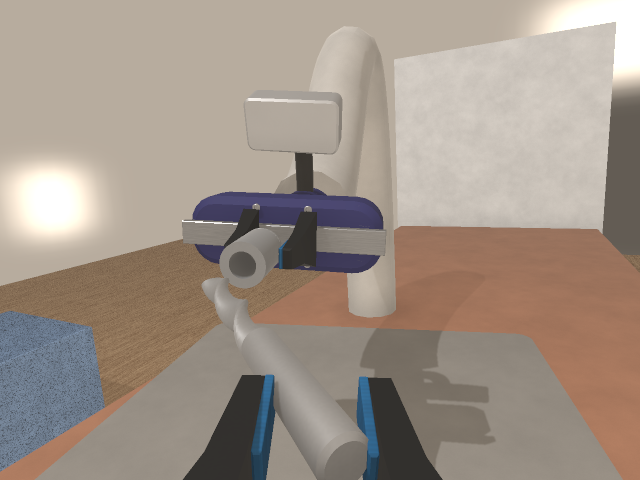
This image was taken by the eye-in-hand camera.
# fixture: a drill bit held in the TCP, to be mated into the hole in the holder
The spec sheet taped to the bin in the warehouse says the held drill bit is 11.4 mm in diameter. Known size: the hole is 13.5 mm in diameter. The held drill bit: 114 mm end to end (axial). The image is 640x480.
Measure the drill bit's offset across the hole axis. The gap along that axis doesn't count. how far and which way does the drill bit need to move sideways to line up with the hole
5.2 mm right

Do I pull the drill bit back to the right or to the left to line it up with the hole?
right

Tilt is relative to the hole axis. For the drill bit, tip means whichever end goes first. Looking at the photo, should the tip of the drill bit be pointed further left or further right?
It should be pointed further right.

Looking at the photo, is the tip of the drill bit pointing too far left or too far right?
It's pointing too far left.

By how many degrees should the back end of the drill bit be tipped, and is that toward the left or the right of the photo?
35°, toward the left.

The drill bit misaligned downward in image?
Yes
